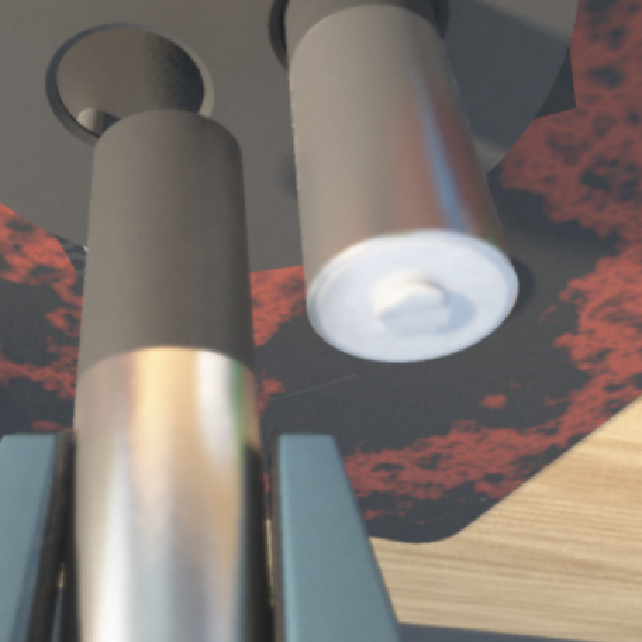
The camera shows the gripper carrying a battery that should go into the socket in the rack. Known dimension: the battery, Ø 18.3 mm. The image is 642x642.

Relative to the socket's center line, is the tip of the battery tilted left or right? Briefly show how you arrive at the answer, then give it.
Tip at (168, 157)
50 mm back along its center line: (167, 593)
If it were straight, that would be at (133, 569)
The difference has a component of 39.9 px right
At about 11.83 px/mm, that's 39.9 / 11.83 = 3.4 mm
Its tail end leans asin(3.4 / 50) = 4° that way, so its tip points left
=> left
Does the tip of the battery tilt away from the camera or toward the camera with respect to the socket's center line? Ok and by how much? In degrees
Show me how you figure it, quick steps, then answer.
If it were straight, the battery would be seen about 42° from end-on
It's seen about 50° from end-on
Its tail end leans 50 - 42 = 8° away from the camera, so its tip points toward the camera
=> toward, 8°
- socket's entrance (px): (130, 94)
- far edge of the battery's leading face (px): (161, 202)
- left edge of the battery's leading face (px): (94, 153)
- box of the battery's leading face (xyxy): [94, 107, 241, 202]
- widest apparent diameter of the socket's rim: 150 px
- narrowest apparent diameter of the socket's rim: 117 px
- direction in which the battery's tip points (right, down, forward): [-0.05, -0.78, 0.62]
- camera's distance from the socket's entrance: 11.4 cm
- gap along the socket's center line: 12.4 mm
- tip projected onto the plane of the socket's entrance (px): (173, 96)
